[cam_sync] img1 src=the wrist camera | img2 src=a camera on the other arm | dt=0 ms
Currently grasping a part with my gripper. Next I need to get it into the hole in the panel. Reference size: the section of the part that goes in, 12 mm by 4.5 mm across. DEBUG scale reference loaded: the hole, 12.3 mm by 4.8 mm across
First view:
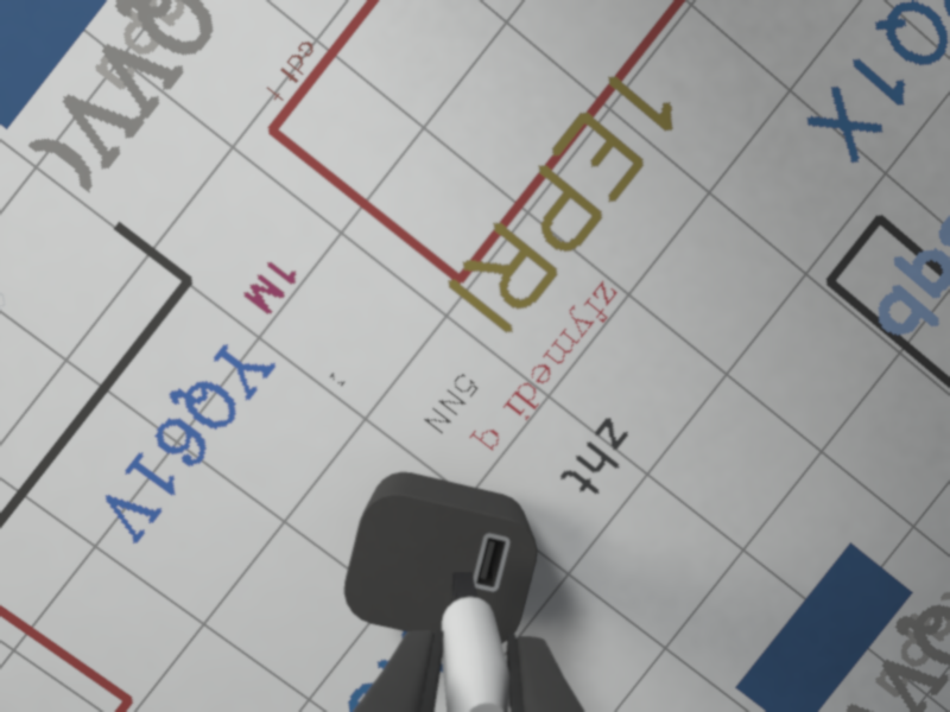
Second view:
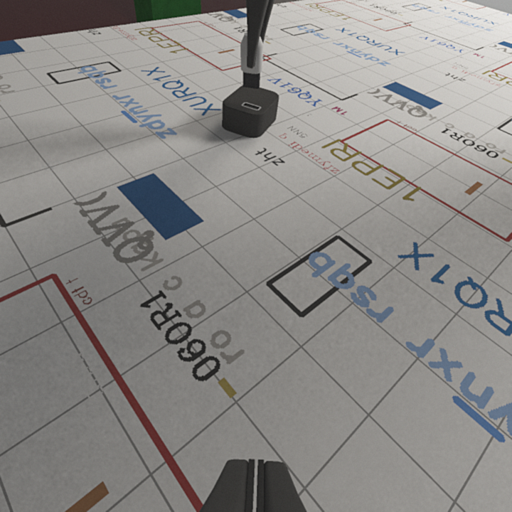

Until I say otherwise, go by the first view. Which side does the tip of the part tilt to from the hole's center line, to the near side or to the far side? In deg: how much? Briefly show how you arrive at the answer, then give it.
If it were straight, the part would be seen about 29° from end-on
It's seen about 33° from end-on
Its back end leans 33 - 29 = 4° to the far side, so its tip points to the near side
Final answer: 4 degrees to the near side

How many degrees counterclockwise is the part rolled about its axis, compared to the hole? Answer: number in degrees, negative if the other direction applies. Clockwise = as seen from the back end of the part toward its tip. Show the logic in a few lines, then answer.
Across its tip, its midline runs from (451, 596) to (471, 596)
Matched to the hole, that would run from (451, 594) to (470, 597)
So it's rolled about 12° counterclockwise
Final answer: 12

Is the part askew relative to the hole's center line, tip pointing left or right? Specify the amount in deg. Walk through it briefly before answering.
Tip at (461, 596)
30 mm back along its center line: (479, 706)
If it were straight, that would be at (463, 697)
The difference has a component of 15.5 px right
At about 6.11 px/mm, that's 15.5 / 6.11 = 2.5 mm
Its back end leans asin(2.5 / 30) = 5° that way, so its tip points left
Final answer: 5 degrees left

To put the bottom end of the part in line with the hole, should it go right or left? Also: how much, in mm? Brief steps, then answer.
Tip at (461, 596), hole at (491, 562)
Gap along the axis ≈ 11.0 mm
Pushed straight in, it lands at (460, 572)
Its miss has a component of 31.0 px left
Scale that way ≈ 3.99 px/mm
Offset = 31.0 / 3.99 = 7.8 mm
Final answer: 7.8 mm right

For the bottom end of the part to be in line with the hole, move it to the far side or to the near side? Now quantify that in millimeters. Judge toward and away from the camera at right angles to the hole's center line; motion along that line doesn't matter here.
1.7 mm to the near side

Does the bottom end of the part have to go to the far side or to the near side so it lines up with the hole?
Near side

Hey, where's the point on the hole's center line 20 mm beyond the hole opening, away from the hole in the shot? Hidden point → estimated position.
(498, 608)

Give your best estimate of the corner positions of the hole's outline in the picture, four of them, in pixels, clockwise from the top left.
(487, 536), (506, 541), (494, 587), (475, 583)

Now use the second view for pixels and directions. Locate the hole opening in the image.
(251, 106)

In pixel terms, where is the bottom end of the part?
(251, 86)

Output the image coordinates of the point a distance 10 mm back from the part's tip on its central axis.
(251, 72)

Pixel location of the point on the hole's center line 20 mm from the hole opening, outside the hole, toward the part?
(253, 78)

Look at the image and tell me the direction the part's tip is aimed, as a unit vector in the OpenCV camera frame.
[-0.02, 0.59, 0.80]

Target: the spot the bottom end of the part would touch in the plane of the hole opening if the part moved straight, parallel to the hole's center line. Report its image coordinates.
(250, 101)

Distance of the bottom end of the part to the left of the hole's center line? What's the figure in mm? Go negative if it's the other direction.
1.2

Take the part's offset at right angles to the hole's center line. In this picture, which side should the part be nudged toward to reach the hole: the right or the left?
It should be nudged toward the right.

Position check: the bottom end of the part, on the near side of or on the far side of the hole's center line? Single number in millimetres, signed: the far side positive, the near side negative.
7.9
